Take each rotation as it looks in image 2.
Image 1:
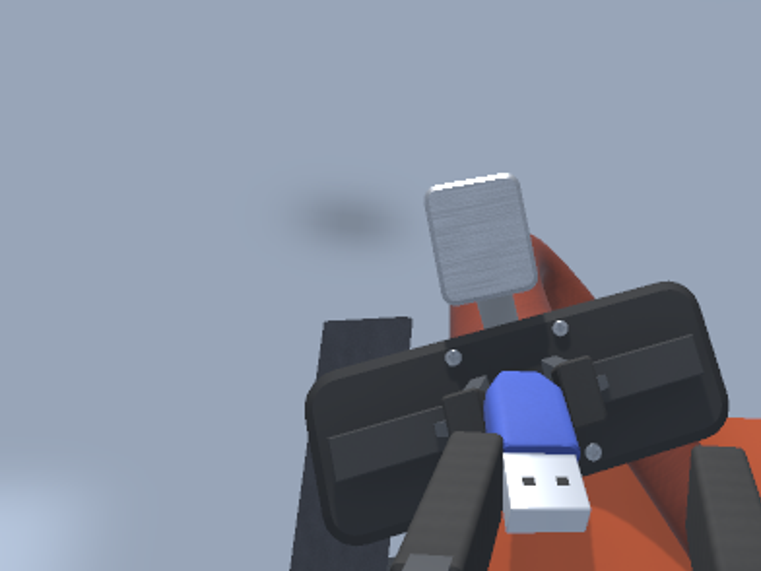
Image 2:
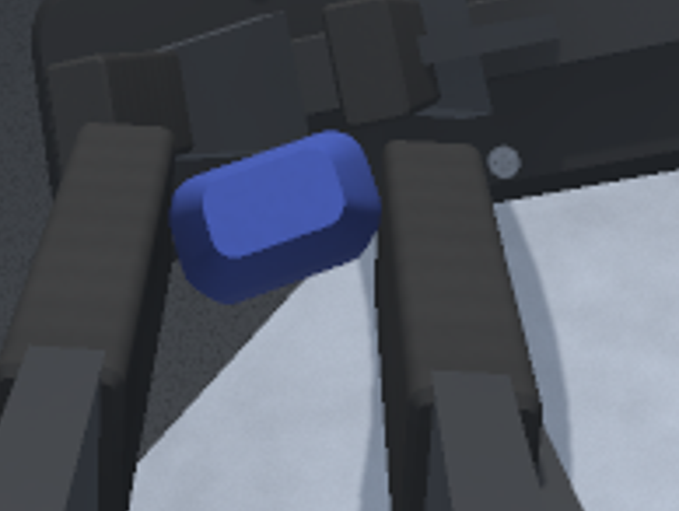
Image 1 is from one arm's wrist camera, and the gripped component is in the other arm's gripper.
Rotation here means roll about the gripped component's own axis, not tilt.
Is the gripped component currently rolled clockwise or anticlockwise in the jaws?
anticlockwise
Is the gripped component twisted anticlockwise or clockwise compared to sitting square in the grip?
anticlockwise
